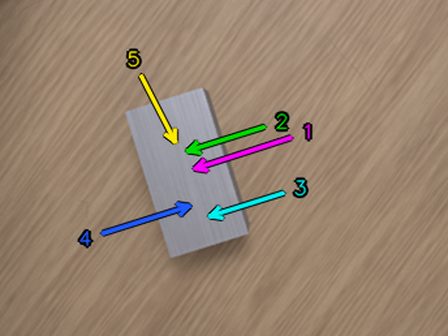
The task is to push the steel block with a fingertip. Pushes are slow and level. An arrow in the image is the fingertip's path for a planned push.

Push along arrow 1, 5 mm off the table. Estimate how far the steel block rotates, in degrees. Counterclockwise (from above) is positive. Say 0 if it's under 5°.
0
